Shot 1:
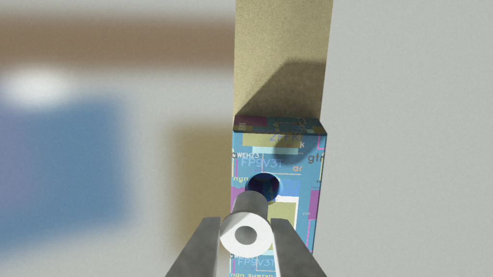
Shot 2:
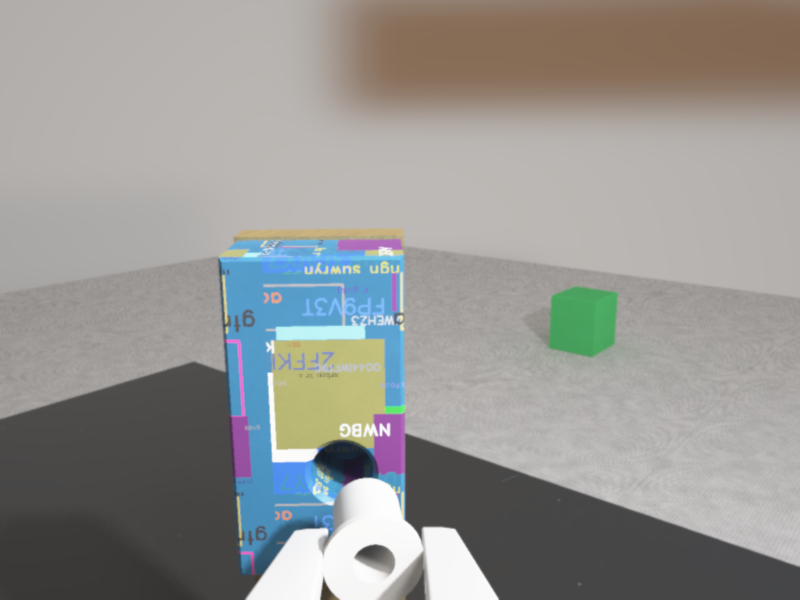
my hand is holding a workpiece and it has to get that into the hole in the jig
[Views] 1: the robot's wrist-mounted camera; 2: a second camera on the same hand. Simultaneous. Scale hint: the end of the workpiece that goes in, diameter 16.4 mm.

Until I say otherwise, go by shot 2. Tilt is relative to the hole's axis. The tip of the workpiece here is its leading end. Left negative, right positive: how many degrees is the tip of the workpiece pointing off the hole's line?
-5°
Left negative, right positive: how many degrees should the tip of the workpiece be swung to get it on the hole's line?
5°
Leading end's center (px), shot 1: (250, 205)
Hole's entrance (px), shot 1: (263, 188)
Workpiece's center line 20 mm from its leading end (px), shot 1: (246, 230)
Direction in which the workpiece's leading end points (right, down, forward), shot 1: [0.10, -0.35, 0.93]
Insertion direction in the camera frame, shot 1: [0.01, -0.34, 0.94]
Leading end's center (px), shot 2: (365, 508)
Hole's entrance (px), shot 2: (341, 473)
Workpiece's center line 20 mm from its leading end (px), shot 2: (372, 554)
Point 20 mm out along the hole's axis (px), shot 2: (338, 512)
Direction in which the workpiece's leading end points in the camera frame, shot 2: [-0.12, -0.23, 0.97]
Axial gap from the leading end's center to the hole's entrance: 18 mm
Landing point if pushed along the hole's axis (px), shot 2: (366, 474)
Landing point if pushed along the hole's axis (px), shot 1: (251, 187)
